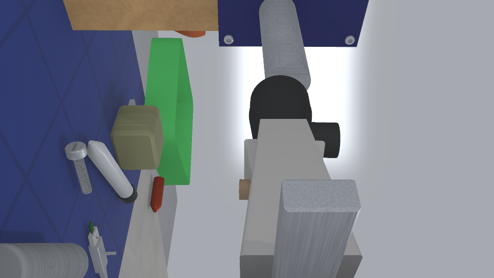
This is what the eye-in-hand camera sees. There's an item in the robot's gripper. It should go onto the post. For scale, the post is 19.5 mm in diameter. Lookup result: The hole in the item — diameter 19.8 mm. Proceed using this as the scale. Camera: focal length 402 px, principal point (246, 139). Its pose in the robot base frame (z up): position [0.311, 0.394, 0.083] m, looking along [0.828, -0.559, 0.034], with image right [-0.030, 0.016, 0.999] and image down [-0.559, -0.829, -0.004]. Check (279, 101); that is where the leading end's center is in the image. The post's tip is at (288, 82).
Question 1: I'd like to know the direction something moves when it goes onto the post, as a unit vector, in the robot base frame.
[0.98, 0.22, 0.00]
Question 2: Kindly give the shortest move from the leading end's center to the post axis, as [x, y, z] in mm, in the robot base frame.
[0.0, 0.1, 4.8]
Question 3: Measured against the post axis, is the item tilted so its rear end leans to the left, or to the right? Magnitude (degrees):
Left, 2 degrees
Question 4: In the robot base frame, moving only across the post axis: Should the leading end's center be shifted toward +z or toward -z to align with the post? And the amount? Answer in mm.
+z, 4.8 mm
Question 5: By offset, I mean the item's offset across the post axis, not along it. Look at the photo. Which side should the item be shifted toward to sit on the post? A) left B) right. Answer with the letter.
B
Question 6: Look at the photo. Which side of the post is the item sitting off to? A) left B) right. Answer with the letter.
A
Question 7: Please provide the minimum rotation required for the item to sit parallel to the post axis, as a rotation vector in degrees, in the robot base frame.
[-1, 4, 14]
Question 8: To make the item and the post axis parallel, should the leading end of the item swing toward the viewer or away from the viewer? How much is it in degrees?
Toward, 14 degrees
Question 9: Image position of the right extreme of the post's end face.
(310, 79)
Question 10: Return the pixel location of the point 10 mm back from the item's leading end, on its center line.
(280, 113)
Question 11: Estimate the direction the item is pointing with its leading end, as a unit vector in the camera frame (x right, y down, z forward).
[0.04, -0.55, 0.84]
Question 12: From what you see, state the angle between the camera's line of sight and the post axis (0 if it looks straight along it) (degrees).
39 degrees
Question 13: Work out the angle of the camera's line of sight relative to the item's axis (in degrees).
28 degrees
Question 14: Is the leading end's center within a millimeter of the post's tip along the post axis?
No
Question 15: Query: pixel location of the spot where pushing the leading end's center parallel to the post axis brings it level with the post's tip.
(277, 82)
